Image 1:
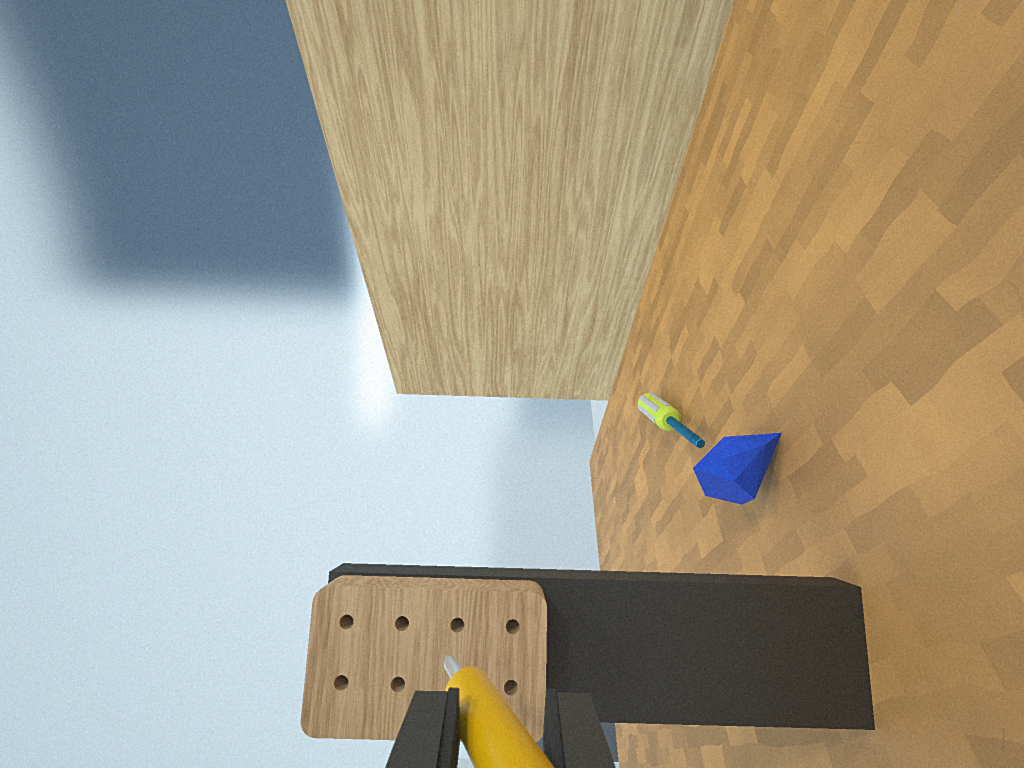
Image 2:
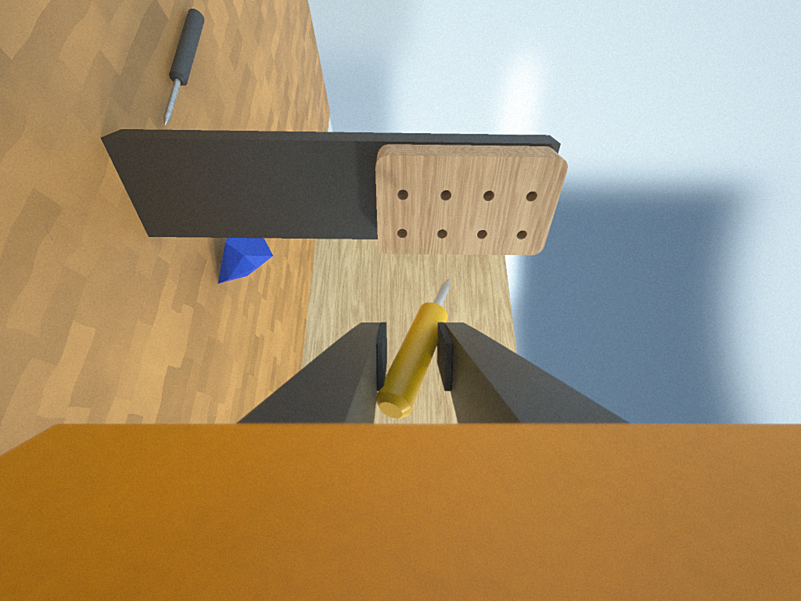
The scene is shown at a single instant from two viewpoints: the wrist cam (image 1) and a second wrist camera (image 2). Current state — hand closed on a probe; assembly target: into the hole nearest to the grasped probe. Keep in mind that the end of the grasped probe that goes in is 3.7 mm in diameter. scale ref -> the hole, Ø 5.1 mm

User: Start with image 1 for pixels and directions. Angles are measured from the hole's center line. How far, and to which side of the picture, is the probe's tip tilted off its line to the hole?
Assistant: 19° to the left
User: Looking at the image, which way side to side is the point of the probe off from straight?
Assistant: Left
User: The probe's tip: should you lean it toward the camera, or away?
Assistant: toward
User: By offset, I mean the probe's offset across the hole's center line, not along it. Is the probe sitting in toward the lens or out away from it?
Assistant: in
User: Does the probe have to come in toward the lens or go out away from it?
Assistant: out
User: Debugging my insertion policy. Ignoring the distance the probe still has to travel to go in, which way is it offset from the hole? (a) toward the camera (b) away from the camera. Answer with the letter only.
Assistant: a
